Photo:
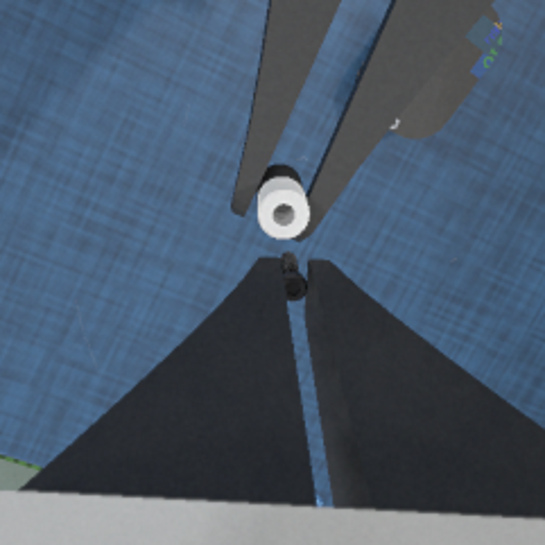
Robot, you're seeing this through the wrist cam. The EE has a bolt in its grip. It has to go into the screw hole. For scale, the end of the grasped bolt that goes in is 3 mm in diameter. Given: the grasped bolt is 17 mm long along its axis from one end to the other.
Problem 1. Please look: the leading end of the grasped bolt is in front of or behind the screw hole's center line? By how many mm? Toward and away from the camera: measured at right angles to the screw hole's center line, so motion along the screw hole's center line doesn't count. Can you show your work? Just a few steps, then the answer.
Leading end at [288, 259], screw hole at [283, 214]
Gap along the axis ≈ 1.8 mm
Pushed straight in, it lands at [287, 256]
Its miss has a component of 41.3 px away from the viewer
Scale that way ≈ 5.38 px/mm
Offset = 41.3 / 5.38 = 7.7 mm
Answer: 7.7 mm behind
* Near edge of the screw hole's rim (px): [282, 203]
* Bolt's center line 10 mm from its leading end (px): [291, 276]
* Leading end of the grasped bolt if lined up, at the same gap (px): [284, 217]
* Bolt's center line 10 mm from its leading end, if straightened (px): [291, 276]
